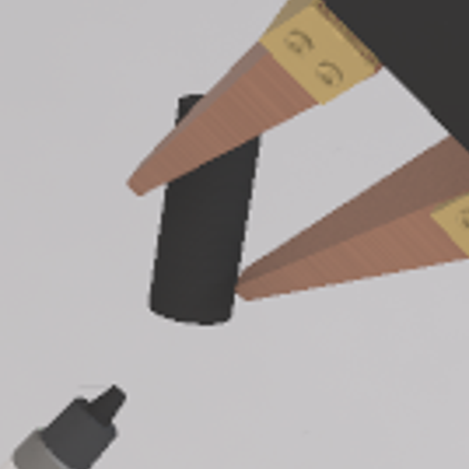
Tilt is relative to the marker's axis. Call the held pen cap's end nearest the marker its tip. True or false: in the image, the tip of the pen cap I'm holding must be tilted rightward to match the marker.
False
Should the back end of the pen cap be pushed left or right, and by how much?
Right, 33°
